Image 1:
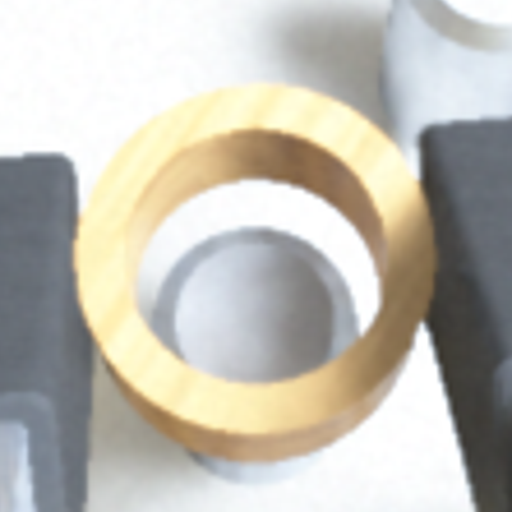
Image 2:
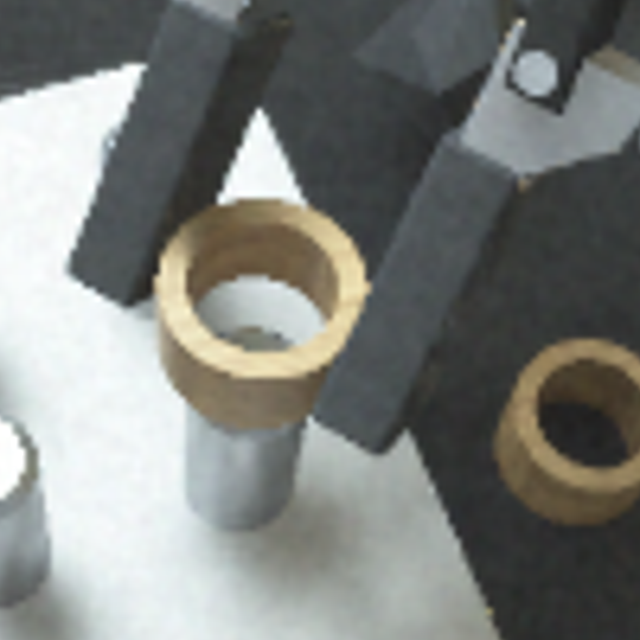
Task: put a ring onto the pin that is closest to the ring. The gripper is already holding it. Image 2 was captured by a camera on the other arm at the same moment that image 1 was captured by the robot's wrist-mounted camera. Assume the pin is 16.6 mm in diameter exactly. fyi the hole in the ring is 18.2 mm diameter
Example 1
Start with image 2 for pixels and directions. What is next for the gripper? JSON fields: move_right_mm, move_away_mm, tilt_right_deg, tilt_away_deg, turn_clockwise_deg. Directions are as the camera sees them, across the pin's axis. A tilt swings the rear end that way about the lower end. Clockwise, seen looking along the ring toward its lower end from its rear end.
{"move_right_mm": -0.1, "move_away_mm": -0.2, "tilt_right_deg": 0, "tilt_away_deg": 0, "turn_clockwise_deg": 0}
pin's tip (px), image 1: [255, 320]
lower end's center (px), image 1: [255, 298]
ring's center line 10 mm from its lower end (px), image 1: [255, 267]
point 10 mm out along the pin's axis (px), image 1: [254, 292]
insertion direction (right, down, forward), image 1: [0.05, 0.32, 0.95]
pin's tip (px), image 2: [250, 375]
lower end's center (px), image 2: [255, 341]
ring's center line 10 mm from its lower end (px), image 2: [260, 301]
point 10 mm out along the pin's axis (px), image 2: [255, 338]
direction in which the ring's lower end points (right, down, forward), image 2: [0.01, 0.49, 0.87]
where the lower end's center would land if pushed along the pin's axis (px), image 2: [251, 373]
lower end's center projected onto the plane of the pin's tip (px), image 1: [256, 323]
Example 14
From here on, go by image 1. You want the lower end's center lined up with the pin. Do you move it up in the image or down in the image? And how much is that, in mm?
up, 0.2 mm
